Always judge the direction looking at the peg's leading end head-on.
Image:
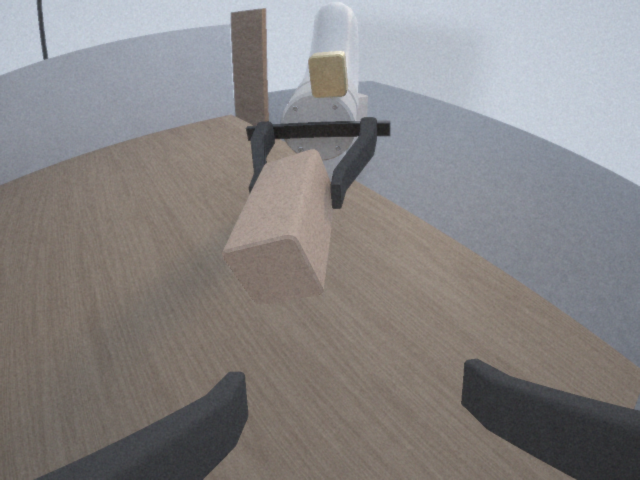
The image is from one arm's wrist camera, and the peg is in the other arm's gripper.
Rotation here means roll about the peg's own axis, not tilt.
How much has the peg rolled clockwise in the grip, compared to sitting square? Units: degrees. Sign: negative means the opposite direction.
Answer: -16
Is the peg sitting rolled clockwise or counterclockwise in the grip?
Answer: counterclockwise
